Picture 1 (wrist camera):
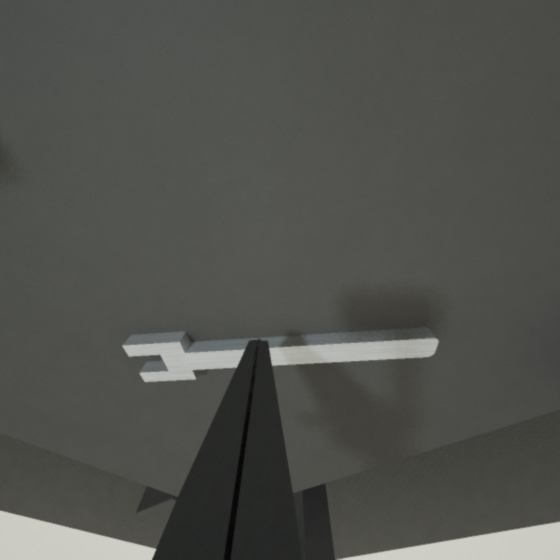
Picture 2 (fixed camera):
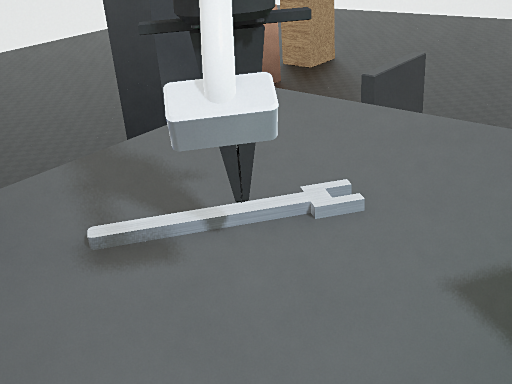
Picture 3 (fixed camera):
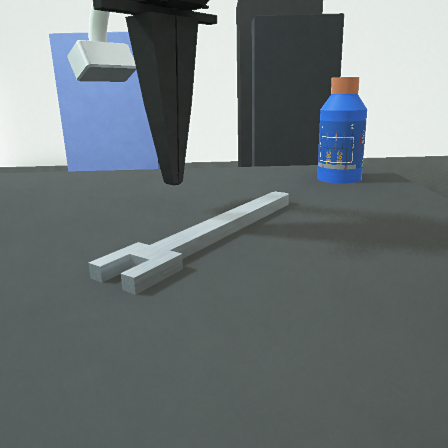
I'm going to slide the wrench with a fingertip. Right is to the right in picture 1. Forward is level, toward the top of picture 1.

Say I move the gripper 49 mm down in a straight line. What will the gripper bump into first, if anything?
The table
